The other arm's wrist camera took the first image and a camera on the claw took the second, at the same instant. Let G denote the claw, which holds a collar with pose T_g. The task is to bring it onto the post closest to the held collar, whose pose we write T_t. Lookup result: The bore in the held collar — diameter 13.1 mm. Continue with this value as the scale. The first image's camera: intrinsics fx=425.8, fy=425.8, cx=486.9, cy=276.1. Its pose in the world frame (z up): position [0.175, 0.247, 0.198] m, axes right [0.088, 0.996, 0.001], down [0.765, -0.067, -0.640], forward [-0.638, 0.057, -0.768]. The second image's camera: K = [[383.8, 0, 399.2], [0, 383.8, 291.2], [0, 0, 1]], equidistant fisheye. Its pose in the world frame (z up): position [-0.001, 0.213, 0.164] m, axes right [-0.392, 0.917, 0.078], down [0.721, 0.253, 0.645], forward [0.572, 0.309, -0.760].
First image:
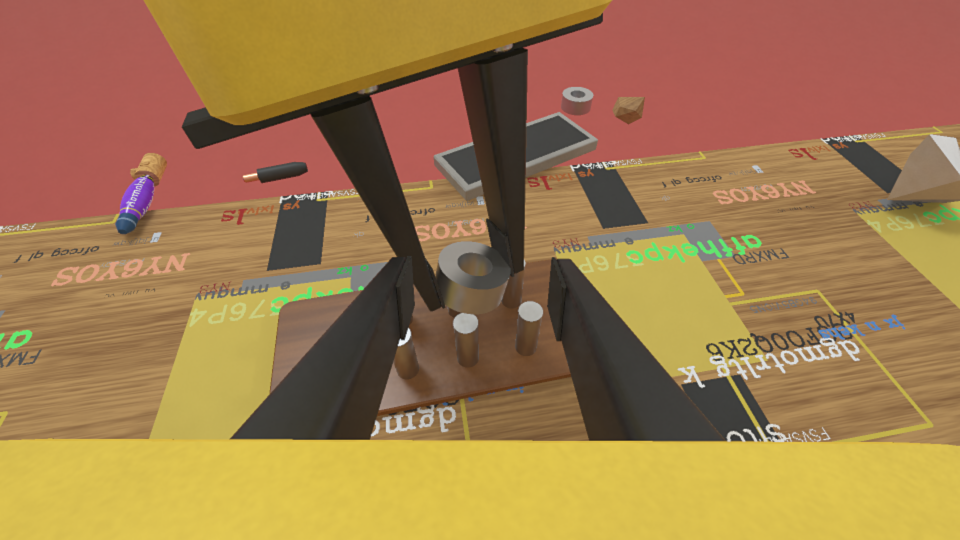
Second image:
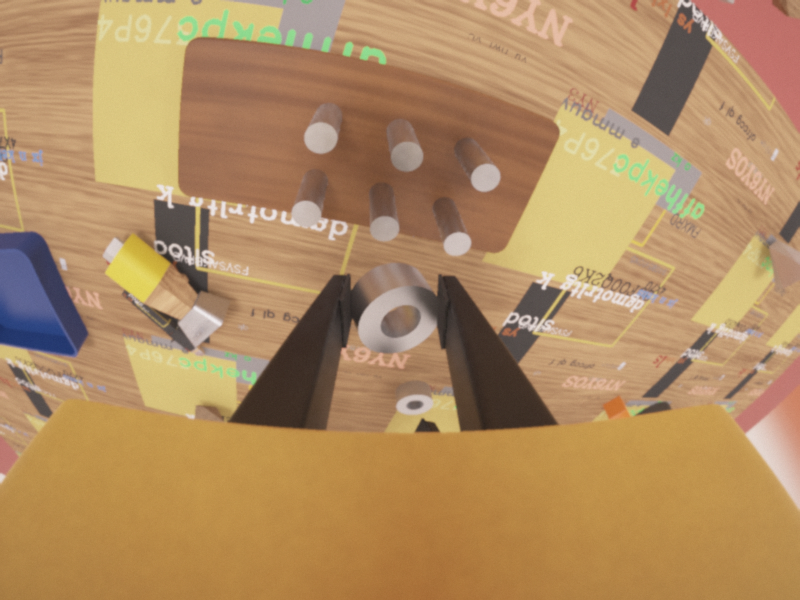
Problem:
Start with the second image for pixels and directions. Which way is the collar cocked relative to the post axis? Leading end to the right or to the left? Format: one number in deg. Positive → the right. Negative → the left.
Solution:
-15
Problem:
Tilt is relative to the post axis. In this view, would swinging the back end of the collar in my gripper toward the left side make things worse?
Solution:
No
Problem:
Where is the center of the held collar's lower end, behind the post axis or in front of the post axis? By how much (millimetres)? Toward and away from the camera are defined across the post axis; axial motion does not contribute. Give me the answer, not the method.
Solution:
behind, 6.5 mm
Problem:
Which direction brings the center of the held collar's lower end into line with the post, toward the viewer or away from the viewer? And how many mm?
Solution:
toward, 6.5 mm
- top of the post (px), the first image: [465, 322]
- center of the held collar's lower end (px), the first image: [468, 289]
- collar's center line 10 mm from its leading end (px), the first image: [473, 269]
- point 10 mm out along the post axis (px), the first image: [464, 309]
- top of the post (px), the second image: [384, 229]
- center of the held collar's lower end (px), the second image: [387, 296]
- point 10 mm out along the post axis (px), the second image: [385, 243]
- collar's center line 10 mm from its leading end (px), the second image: [397, 316]
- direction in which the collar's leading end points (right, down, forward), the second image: [-0.33, -0.58, 0.74]
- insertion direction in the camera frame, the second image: [-0.08, -0.65, 0.76]
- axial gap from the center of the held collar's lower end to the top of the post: 32.3 mm
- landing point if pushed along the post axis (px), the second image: [383, 243]
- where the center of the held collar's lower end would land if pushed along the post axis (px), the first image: [470, 334]
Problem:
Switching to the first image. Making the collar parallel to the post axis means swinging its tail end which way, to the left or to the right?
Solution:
left
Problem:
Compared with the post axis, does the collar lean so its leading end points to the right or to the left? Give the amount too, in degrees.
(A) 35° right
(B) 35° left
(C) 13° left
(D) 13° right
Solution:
C
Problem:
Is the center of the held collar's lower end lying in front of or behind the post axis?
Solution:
in front
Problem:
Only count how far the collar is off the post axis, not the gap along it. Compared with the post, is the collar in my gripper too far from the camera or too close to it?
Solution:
It's too close to the camera.
